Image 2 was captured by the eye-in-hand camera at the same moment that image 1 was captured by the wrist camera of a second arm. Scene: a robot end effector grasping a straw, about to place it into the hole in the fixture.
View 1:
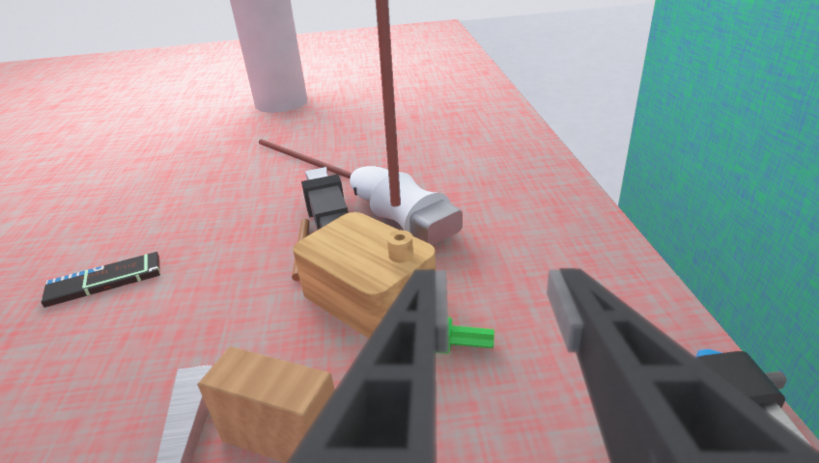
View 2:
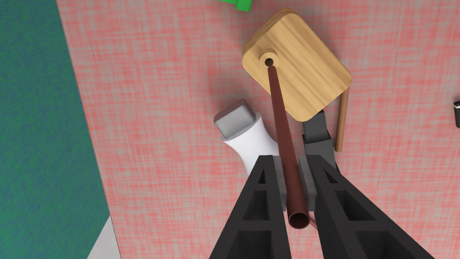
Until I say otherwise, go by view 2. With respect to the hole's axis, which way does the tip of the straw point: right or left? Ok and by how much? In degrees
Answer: Right, 1°
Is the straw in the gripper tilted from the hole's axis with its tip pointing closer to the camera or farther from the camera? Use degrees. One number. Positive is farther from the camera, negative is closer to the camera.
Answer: 2
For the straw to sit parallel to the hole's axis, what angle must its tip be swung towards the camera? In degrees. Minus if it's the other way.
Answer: 2
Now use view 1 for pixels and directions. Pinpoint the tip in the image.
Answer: (395, 204)
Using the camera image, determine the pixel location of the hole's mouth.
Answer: (399, 237)
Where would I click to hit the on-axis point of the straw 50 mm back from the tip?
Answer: (389, 111)
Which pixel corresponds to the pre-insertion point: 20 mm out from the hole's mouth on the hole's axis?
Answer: (396, 205)
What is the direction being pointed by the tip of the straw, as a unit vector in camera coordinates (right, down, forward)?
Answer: [0.04, 0.81, 0.58]
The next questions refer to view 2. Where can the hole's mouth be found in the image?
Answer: (269, 62)
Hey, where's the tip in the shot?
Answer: (271, 69)
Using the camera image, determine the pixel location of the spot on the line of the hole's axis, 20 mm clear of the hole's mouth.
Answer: (271, 70)
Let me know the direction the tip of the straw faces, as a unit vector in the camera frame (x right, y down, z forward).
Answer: [0.06, -0.40, 0.91]
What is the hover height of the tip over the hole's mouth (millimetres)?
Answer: 21.4 mm
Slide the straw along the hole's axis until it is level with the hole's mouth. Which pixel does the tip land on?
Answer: (269, 60)
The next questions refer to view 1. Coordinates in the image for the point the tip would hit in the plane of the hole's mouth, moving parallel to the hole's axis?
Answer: (398, 238)
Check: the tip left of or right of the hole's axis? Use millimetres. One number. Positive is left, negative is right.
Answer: 0.4
